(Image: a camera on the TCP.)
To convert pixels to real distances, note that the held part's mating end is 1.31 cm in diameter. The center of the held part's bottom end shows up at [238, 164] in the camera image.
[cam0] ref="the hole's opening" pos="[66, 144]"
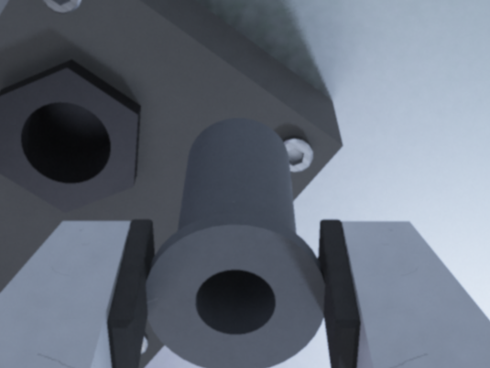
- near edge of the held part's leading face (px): [253, 119]
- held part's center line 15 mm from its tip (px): [237, 224]
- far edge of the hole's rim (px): [58, 181]
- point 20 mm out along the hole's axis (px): [35, 209]
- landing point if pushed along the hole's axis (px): [240, 108]
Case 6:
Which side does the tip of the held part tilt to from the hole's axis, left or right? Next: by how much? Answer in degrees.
0°
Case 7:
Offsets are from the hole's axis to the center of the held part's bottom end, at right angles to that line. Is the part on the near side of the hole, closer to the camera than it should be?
Yes
